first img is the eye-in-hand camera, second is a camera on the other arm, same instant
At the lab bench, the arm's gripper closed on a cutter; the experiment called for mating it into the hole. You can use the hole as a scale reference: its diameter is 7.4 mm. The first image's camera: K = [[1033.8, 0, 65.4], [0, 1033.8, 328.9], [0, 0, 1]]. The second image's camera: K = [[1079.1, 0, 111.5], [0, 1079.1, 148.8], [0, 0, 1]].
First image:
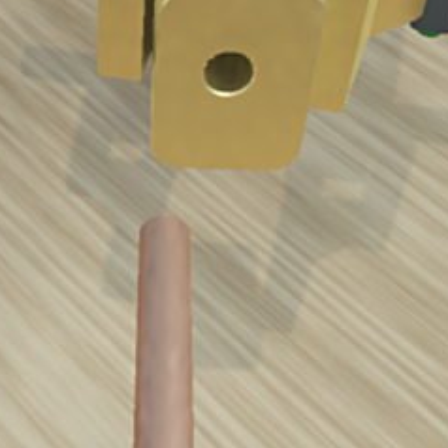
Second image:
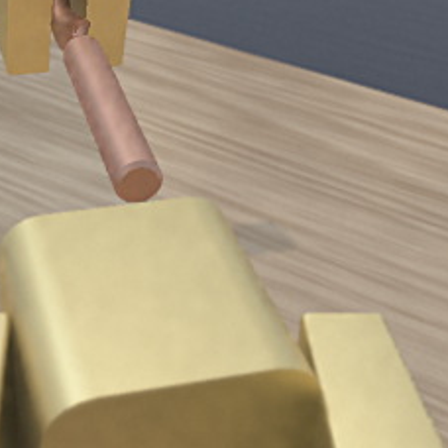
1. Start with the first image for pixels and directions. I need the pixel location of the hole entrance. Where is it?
[228, 73]
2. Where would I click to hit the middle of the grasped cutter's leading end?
[164, 230]
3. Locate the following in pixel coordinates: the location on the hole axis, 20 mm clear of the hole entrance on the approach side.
[235, 163]
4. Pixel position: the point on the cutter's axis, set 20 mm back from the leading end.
[163, 345]
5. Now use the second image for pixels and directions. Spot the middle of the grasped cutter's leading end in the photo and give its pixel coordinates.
[139, 184]
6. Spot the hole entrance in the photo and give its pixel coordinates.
[122, 316]
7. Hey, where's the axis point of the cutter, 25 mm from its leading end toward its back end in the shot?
[100, 94]
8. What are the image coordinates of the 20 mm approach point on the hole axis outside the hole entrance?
[84, 212]
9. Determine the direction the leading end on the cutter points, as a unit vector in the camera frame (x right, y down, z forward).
[0.21, 0.51, -0.83]
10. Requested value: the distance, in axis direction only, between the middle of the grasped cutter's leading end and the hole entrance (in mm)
30
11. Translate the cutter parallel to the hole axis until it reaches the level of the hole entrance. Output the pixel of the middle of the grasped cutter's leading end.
[206, 328]
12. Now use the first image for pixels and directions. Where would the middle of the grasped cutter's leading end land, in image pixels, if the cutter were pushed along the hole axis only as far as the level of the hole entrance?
[164, 91]
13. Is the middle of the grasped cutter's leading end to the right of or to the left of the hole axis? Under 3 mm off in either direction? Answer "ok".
left
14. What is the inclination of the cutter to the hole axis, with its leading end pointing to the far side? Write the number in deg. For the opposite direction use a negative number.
1
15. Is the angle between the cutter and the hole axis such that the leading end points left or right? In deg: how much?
0 degrees
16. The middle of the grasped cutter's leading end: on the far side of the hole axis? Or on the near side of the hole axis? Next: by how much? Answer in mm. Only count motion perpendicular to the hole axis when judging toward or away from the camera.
2 mm to the far side
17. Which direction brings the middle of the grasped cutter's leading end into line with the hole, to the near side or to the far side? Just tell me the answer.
near side
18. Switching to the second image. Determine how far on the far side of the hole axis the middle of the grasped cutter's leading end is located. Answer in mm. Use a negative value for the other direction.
6
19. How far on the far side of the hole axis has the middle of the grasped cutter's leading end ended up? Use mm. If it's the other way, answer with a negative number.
6
